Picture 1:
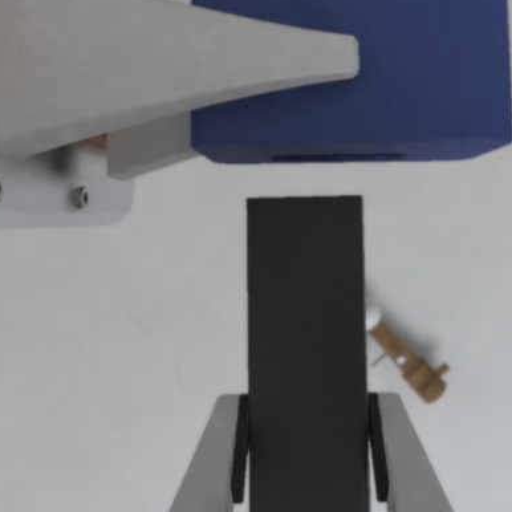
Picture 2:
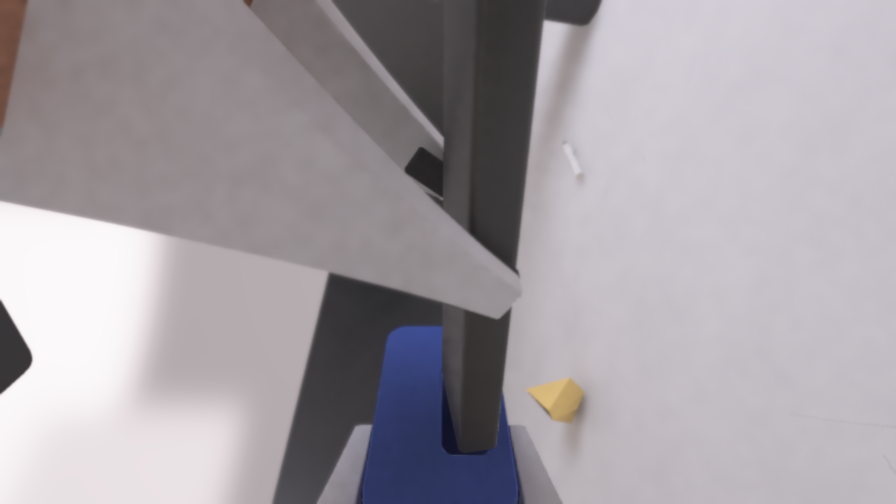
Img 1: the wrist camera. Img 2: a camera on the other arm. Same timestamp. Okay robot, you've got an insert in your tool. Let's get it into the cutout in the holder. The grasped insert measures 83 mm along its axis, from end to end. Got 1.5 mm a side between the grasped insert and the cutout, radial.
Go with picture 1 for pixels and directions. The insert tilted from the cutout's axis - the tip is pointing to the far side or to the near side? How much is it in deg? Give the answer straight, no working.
0 degrees
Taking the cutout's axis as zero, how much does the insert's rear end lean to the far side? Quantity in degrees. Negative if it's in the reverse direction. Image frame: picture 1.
0
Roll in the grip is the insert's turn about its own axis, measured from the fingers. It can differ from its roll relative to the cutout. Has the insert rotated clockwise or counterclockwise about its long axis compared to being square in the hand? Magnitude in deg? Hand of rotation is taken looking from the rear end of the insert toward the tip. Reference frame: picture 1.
9 degrees counterclockwise
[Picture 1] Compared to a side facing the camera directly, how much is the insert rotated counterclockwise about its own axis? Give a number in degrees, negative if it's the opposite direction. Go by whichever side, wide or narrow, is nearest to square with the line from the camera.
+9
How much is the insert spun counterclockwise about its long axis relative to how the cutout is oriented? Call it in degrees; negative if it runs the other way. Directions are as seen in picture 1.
+9
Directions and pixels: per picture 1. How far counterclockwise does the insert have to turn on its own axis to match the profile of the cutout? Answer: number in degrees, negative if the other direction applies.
-9
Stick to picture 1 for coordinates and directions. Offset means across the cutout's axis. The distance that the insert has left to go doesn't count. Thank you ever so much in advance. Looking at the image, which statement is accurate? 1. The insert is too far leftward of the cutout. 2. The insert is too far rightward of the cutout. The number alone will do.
1
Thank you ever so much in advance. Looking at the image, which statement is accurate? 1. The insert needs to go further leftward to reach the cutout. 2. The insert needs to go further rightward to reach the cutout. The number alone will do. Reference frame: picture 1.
2
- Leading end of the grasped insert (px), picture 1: [305, 197]
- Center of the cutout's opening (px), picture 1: [336, 157]
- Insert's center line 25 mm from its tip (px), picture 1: [307, 330]
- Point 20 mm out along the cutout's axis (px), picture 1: [338, 263]
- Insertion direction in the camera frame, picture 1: [-0.01, -1.00, 0.08]
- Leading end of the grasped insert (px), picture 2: [467, 404]
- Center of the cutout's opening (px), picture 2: [464, 404]
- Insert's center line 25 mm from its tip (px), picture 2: [471, 311]
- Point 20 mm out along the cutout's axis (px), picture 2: [467, 339]
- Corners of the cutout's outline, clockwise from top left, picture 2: [441, 364], [483, 365], [492, 453], [441, 453]
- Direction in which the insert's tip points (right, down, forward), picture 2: [-0.01, 0.86, 0.51]
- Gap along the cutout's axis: 7 mm
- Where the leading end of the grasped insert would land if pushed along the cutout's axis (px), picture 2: [465, 427]
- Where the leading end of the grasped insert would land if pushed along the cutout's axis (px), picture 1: [304, 158]
